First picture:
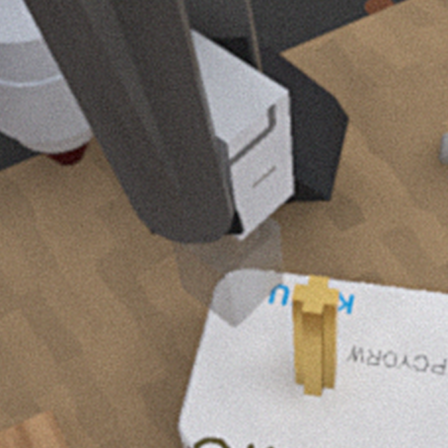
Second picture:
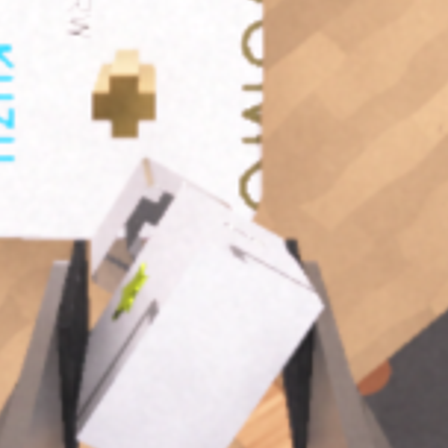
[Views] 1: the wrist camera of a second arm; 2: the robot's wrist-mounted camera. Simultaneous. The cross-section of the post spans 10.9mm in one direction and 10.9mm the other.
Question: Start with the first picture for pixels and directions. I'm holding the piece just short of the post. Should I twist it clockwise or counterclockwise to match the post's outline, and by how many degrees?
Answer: Counterclockwise, 32 degrees.
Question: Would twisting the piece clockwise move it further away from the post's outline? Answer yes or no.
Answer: Yes
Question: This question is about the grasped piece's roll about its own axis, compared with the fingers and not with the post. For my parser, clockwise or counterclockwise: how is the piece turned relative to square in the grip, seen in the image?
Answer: clockwise
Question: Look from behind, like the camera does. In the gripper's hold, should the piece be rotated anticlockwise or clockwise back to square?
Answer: It should be rotated anticlockwise by 32 degrees.
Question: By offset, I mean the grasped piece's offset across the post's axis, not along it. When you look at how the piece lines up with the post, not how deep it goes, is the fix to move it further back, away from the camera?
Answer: Yes
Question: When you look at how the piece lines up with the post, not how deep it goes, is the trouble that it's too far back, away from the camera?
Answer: No
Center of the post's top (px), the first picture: (315, 294)
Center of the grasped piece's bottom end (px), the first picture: (233, 284)
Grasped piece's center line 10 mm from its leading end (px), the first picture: (229, 258)
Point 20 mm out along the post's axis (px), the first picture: (315, 239)
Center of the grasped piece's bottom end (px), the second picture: (161, 224)
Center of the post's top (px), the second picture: (124, 106)
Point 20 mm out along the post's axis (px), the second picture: (121, 128)
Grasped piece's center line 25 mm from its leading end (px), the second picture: (173, 271)
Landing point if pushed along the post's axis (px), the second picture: (161, 211)
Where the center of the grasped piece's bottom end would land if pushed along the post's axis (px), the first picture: (235, 304)
